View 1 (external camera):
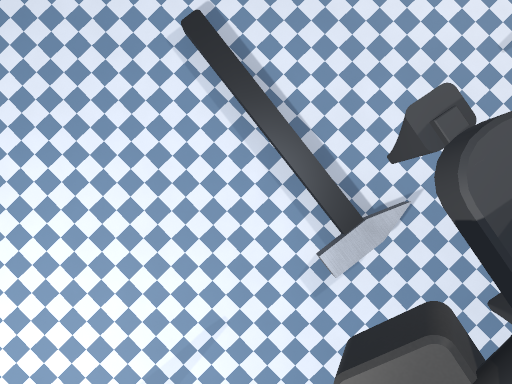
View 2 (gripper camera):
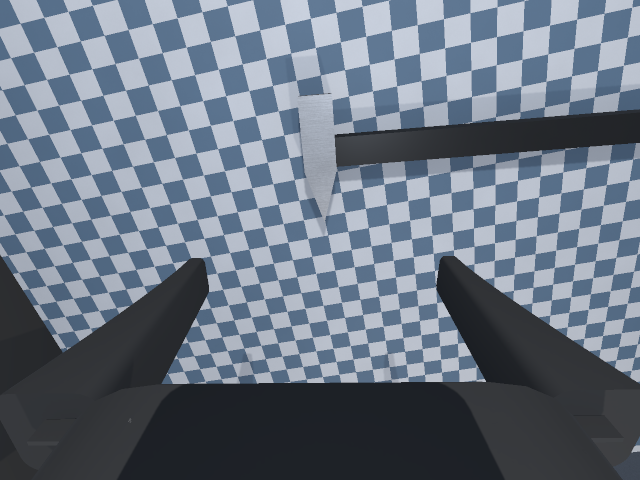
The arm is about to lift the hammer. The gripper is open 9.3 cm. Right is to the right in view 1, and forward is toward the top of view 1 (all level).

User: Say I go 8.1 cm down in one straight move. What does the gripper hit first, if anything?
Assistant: Nothing
